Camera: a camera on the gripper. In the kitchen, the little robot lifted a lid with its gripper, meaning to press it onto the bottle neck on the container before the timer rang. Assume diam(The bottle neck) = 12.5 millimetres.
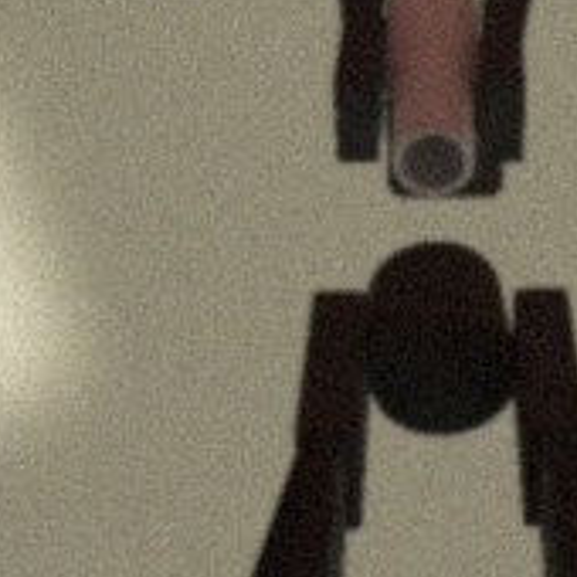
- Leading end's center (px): (434, 297)
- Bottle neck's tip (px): (433, 163)
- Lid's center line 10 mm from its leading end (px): (439, 339)
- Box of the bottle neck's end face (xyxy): [392, 129, 473, 195]
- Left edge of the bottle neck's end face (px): (392, 163)
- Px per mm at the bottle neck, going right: 6.6
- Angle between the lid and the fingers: 4 degrees
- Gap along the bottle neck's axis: 28 mm
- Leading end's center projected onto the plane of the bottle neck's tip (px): (433, 174)
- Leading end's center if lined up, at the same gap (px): (434, 285)
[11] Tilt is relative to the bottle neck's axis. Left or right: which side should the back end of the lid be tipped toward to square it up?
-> Left
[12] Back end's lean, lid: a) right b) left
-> a
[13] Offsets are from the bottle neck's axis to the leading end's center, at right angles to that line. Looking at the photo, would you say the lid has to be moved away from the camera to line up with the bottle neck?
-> No
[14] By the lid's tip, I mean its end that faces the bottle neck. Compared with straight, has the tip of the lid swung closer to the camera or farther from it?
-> farther
